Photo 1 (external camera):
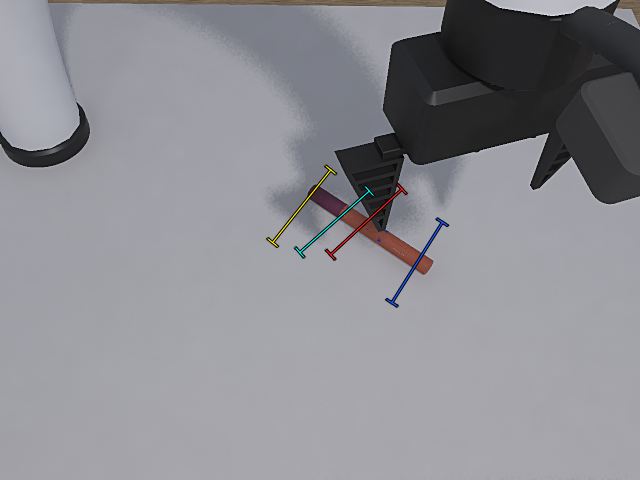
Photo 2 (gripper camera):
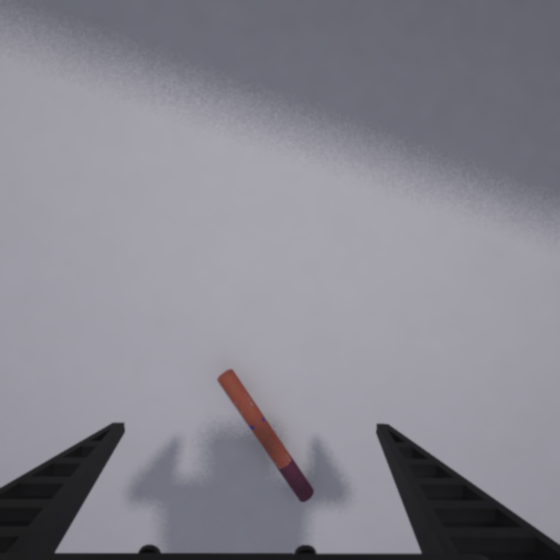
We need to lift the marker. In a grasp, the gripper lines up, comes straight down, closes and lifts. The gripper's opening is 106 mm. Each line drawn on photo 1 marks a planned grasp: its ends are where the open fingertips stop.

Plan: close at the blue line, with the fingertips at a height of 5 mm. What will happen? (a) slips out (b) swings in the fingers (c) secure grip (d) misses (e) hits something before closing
c
